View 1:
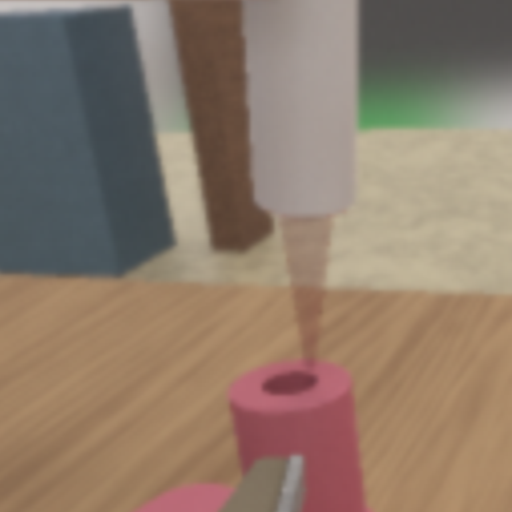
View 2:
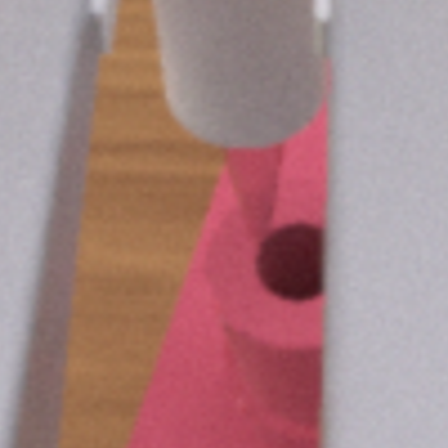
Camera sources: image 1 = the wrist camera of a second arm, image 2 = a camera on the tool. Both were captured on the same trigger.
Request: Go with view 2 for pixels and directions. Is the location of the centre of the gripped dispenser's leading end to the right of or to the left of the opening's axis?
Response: Left
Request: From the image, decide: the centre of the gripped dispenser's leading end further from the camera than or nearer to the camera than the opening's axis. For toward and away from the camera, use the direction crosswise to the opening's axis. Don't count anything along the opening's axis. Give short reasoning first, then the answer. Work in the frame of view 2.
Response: View 2: bottom at (260, 239), opening at (299, 261)
View 1: bottom at (310, 366), opening at (289, 383)
Let g be the gap along the axis, d the offset away from view 2's camera, and s the offset to the right in view 2
s ≈ -3.6 mm
In view 2 it looks 3.7 mm out along the axis: 0.39 g + 0.92 d + 0.02 s = 3.7
In view 1 it looks 2.6 mm out along the axis: 0.92 g - 0.08 d - 0.39 s = 2.6
Solving: g = 1.6 mm, d = 3.4 mm
=> Further
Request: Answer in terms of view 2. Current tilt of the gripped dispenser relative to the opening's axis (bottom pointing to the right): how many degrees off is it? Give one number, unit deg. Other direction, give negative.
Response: -6
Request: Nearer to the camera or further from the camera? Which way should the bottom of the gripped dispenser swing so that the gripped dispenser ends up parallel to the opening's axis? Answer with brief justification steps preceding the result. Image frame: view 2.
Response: If it were straight, the gripped dispenser would be seen about 24° from end-on
It's seen about 31° from end-on
Its upper end leans 31 - 24 = 7° further from the camera, so its bottom points nearer to the camera
=> Further
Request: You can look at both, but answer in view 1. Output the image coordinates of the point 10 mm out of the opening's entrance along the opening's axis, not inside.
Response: (282, 332)
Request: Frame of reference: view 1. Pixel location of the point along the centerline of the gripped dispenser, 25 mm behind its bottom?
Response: (306, 239)
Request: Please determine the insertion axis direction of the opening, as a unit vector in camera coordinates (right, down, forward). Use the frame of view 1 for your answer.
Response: [0.06, 0.89, 0.45]
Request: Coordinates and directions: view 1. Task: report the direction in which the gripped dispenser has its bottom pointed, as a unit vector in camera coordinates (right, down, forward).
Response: [-0.05, 0.84, 0.54]
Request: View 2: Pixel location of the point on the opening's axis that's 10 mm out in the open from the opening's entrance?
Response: (290, 229)
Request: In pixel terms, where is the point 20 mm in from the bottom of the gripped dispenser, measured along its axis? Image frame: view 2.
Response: (252, 147)
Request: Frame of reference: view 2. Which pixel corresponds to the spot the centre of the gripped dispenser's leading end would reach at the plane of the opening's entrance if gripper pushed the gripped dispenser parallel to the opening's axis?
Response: (262, 244)
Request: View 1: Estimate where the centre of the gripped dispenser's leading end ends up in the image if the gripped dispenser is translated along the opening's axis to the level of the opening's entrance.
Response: (311, 374)
